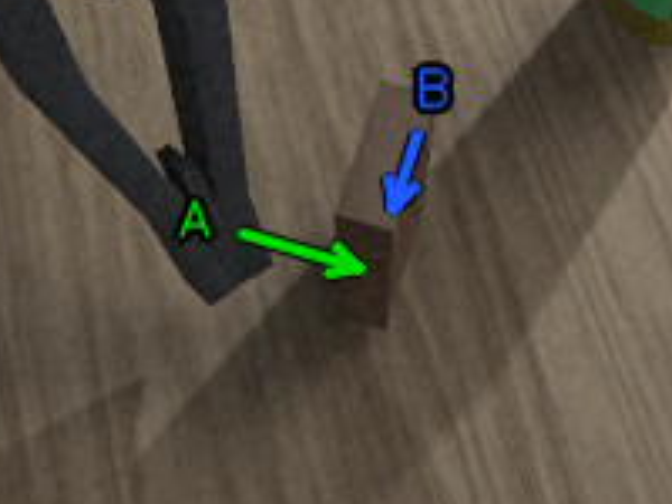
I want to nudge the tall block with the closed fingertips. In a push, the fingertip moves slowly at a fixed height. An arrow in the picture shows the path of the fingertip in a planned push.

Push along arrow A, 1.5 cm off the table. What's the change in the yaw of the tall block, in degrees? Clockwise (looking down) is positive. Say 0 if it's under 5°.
-35
